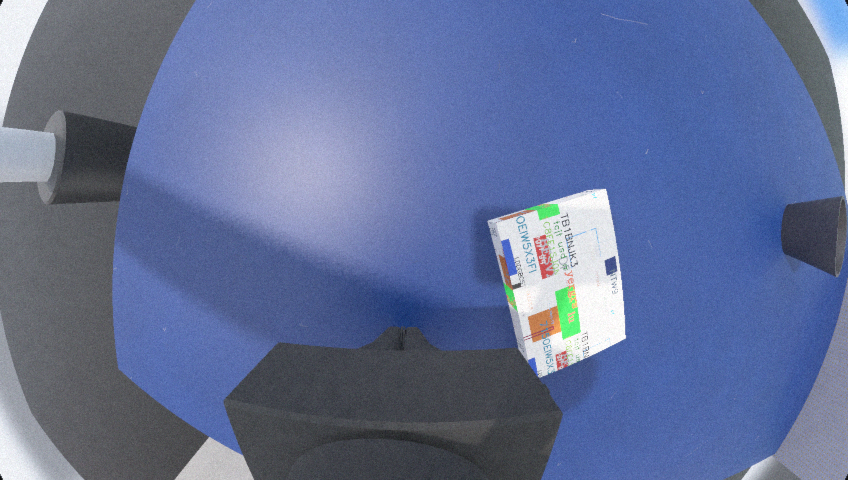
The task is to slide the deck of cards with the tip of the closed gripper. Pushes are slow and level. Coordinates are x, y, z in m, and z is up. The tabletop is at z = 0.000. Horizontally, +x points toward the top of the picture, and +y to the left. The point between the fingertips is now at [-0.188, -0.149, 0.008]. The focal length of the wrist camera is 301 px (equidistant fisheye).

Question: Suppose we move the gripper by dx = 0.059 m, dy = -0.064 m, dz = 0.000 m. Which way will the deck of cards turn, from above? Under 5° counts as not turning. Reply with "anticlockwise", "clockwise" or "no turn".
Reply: clockwise
